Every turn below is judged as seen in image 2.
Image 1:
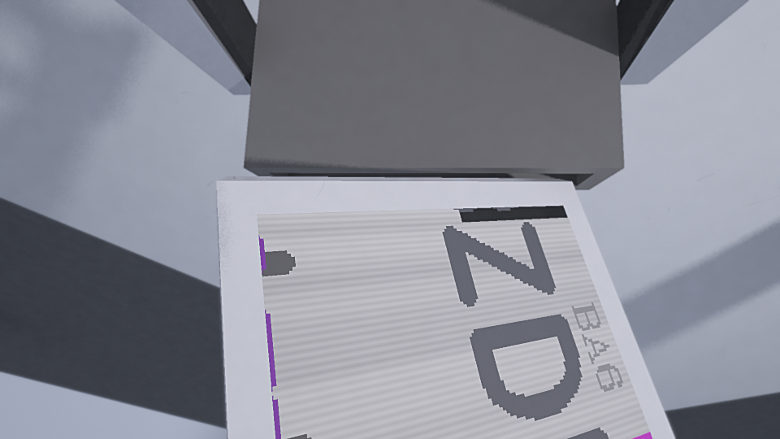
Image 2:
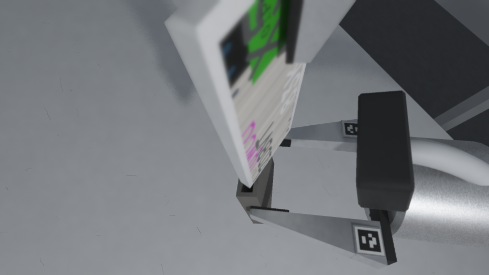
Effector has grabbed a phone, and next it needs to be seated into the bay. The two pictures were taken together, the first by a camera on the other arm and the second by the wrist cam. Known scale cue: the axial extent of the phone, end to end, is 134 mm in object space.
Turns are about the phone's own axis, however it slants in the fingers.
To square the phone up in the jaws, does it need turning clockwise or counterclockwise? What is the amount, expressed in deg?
counterclockwise, 30°
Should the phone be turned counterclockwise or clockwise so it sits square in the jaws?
counterclockwise
